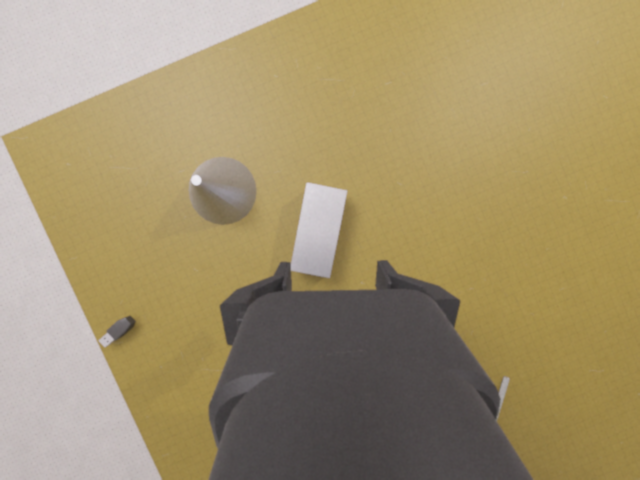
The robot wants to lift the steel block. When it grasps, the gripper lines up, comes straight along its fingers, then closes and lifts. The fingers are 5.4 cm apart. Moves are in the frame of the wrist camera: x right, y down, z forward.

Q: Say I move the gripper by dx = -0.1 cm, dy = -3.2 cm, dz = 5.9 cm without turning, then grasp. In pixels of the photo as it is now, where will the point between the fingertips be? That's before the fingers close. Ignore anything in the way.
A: [329, 228]

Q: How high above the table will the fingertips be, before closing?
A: 1.1 cm

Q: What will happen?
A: A finger hits the steel block on the way in.
